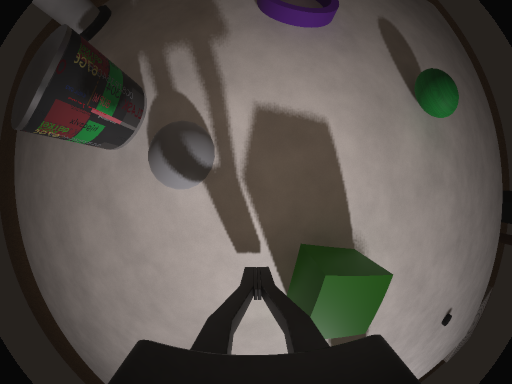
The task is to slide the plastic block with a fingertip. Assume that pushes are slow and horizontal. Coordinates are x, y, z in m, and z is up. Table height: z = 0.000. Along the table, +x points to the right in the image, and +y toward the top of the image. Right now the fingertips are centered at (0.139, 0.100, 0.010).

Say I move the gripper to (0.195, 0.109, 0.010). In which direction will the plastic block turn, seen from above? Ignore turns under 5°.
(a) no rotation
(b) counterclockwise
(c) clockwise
c
